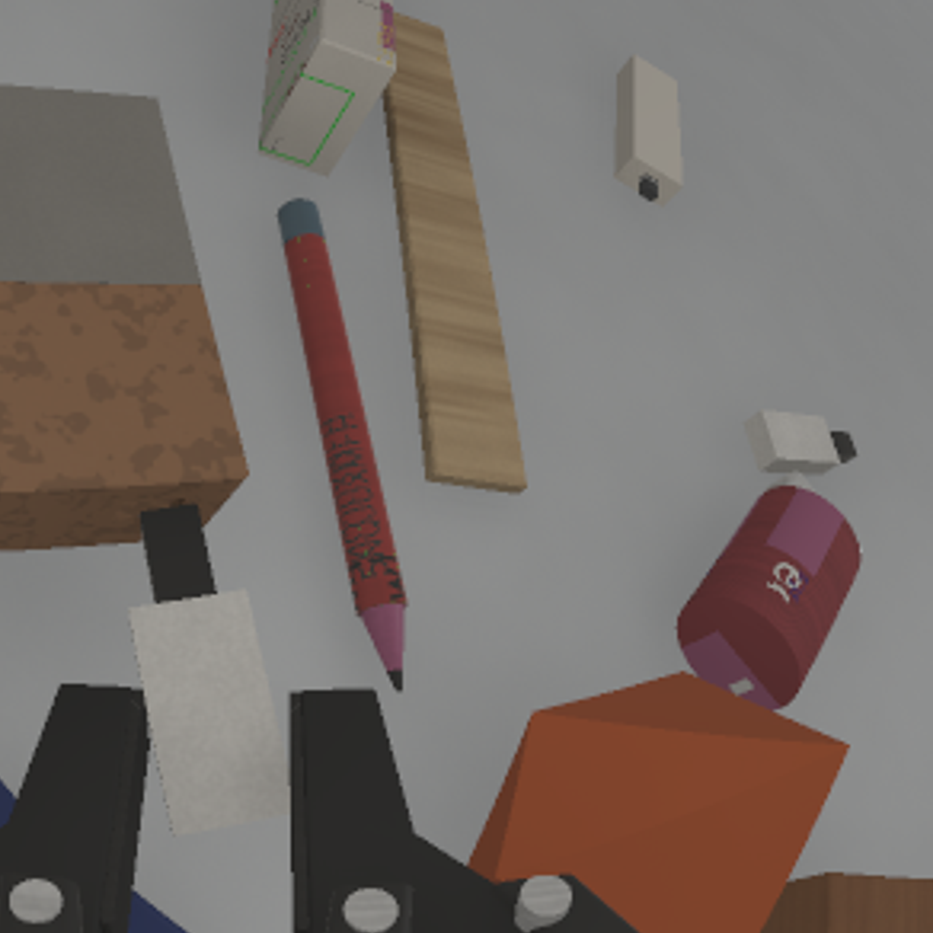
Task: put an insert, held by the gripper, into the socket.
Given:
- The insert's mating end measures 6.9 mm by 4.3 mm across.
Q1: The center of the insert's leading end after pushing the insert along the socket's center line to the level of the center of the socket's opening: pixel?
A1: (167, 507)

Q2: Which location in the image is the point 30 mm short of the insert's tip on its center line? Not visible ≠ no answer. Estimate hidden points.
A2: (219, 760)

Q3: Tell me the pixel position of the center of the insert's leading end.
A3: (168, 512)

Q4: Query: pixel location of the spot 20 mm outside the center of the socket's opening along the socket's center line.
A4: (184, 671)

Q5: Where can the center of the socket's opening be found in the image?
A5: (148, 509)

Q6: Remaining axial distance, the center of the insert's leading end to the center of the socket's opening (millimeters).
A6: 0.6 mm

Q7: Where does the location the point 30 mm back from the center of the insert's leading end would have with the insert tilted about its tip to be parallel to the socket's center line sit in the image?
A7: (226, 759)

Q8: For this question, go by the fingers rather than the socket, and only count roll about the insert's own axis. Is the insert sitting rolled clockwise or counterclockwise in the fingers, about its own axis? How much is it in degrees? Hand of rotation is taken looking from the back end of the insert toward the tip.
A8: Clockwise, 6°
